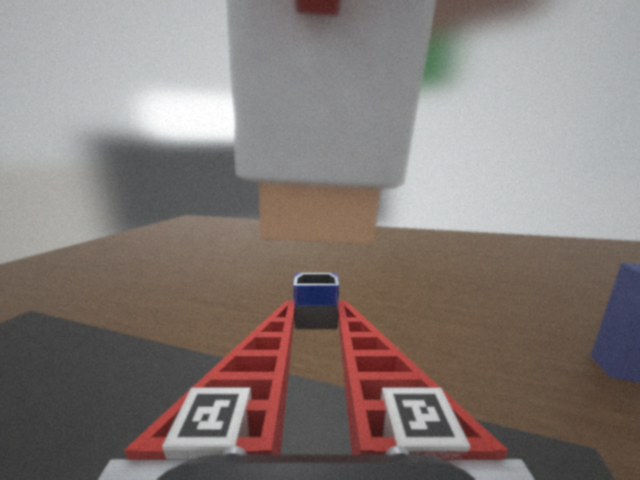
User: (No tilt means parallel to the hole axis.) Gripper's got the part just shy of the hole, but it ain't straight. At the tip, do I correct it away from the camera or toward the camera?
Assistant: Toward

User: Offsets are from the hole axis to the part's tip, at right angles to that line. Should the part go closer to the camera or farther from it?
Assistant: Farther

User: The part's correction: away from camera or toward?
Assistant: Away from the camera.

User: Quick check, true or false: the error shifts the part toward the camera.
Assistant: True

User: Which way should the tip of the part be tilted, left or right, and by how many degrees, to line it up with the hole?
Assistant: Right, 3 degrees
